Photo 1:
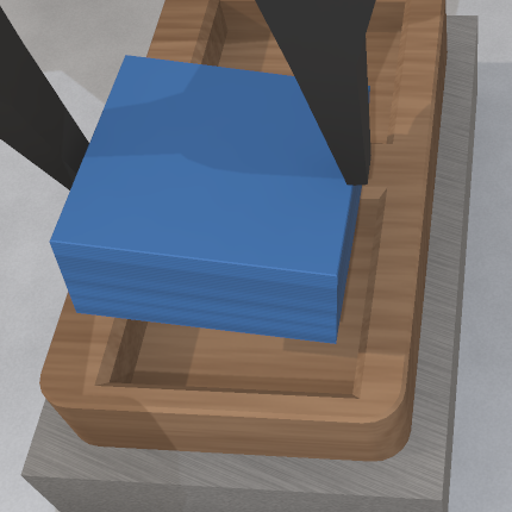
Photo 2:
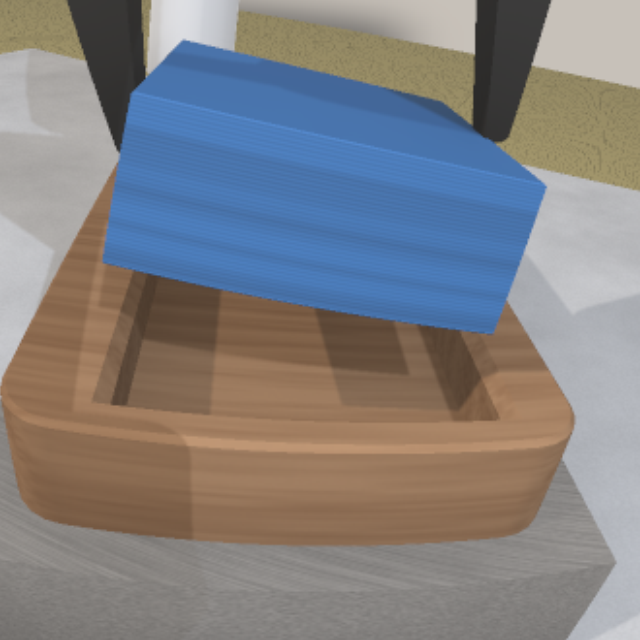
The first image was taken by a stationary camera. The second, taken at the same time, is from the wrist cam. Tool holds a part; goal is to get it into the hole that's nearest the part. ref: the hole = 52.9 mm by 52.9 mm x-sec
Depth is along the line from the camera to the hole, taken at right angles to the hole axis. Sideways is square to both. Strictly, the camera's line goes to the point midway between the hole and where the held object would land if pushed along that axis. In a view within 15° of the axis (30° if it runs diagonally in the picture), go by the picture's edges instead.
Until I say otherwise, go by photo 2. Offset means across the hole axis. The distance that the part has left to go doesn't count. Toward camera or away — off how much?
4.7 mm away from the camera.
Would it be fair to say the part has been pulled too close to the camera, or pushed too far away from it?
pushed
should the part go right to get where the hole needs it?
yes
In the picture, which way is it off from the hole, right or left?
left
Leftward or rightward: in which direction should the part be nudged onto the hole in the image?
Rightward
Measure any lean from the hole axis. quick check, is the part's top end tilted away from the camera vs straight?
yes
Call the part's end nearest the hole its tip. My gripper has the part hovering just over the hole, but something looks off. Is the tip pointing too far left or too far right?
Too far left.
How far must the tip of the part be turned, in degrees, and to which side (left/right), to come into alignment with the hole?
7 degrees, right
